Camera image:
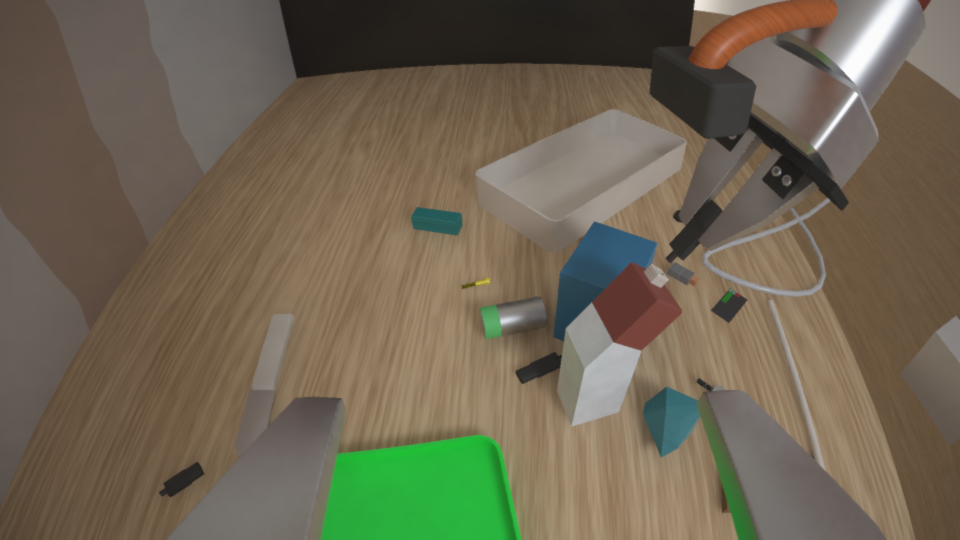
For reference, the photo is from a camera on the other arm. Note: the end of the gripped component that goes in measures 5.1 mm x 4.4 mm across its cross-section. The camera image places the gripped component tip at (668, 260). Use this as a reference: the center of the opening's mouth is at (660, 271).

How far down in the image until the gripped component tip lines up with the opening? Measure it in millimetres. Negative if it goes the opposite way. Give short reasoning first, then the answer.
Tip at (668, 260), opening at (660, 271)
Gap along the axis ≈ 8.3 mm
Pushed straight in, it lands at (658, 270)
Its miss has a component of 2.0 px up in the image
Scale that way ≈ 1.75 px/mm
Offset = 2.0 / 1.75 = 1.1 mm
Answer: 1.1
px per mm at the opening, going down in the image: 1.7
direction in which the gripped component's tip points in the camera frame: [-0.54, 0.69, 0.48]
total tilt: 2 deg
